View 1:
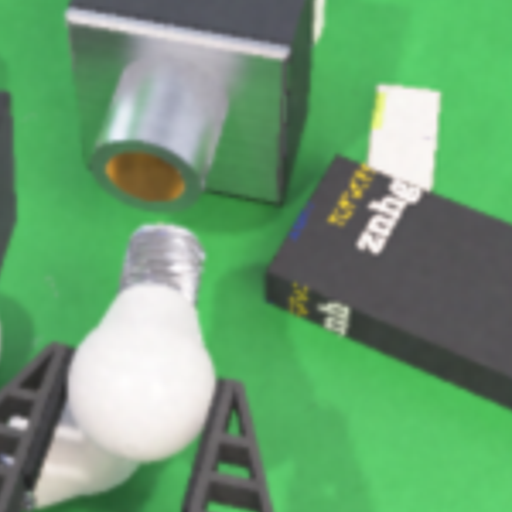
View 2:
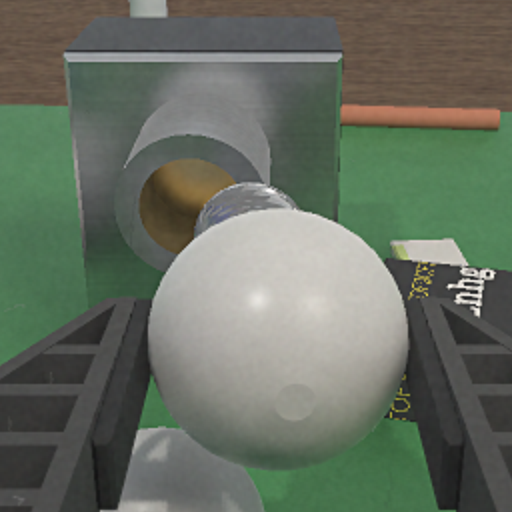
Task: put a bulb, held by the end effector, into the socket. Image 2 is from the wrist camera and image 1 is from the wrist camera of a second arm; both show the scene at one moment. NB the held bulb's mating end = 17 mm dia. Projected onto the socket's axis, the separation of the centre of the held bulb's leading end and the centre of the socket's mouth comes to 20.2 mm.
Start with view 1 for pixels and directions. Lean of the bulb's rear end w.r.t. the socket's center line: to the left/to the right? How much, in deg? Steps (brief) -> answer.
Leading end at x=166, y=247
30 mm back along its center line: x=145, y=363
If it were straight, that would be at x=128, y=367
The difference has a component of 15.5 px to the right
At about 4.99 px/mm, that's 15.5 / 4.99 = 3.1 mm
Its rear end leans asin(3.1 / 30) = 6° that way, so its leading end points to the left
Answer: 6° right
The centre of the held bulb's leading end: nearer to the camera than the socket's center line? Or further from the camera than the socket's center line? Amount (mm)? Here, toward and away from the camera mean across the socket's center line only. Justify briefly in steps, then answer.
View 1: leading end at x=166, y=247, socket at x=145, y=177
View 2: leading end at x=249, y=234, socket at x=191, y=208
Let g be the gap along the axis, d the offset away from view 1's camera, and s the offset to the right in view 1
s ≈ 9.3 mm
In view 1 it looks 12.8 mm out along the axis: 0.82 g + 0.58 d - 0.01 s = 12.8
In view 2 it looks 1.8 mm out along the axis: 0.39 g + 0.92 d - 0.03 s = 1.8
Solving: g = 20.2 mm, d = -6.3 mm
Answer: 6.3 mm nearer
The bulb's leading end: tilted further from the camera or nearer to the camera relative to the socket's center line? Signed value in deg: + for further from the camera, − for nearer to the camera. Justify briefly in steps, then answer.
Leading end at x=166, y=247
30 mm back along its center line: x=145, y=363
If it were straight, that would be at x=128, y=367
The difference has a component of 7.2 px nearer to the camera
At about 2.4 px/mm, that's 7.2 / 2.4 = 3.0 mm
Its rear end leans asin(3.0 / 30) = 6° that way, so its leading end points further from the camera
Answer: +6
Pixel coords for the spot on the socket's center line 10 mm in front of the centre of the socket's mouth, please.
x=133, y=212
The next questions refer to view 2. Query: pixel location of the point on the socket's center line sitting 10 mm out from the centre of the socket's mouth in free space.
x=186, y=232
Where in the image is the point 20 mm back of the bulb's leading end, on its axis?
x=263, y=286
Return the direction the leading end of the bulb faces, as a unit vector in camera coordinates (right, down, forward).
[-0.12, -0.36, 0.92]
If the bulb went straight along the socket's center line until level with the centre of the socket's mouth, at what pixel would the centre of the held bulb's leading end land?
x=253, y=186
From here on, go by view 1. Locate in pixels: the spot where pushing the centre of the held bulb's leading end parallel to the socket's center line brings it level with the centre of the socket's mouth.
x=190, y=174
